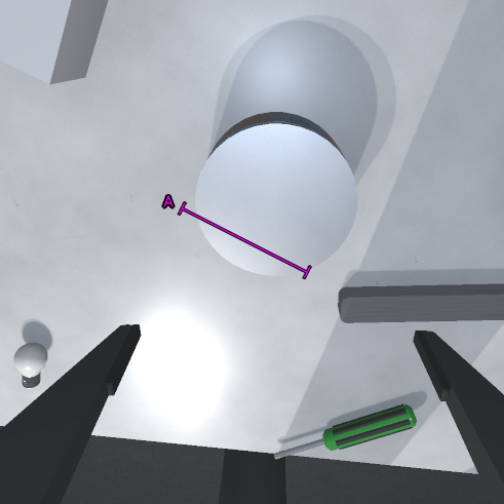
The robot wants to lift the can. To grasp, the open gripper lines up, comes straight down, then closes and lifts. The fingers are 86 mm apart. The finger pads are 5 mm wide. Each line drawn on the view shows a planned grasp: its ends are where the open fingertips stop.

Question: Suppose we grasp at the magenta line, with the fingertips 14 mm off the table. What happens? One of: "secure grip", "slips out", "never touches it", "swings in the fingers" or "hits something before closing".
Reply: slips out
